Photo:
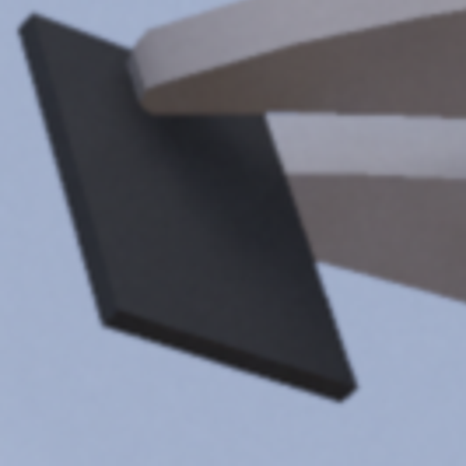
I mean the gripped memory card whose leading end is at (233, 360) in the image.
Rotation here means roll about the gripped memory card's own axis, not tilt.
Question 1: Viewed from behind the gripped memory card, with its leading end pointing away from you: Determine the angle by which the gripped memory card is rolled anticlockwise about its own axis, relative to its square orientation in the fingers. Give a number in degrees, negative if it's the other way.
25
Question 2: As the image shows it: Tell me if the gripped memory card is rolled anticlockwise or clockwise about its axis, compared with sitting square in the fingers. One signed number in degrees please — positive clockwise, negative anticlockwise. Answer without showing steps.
25
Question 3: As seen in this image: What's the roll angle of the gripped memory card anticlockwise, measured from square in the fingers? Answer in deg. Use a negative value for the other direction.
-25
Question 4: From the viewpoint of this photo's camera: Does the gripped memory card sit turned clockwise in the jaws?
yes
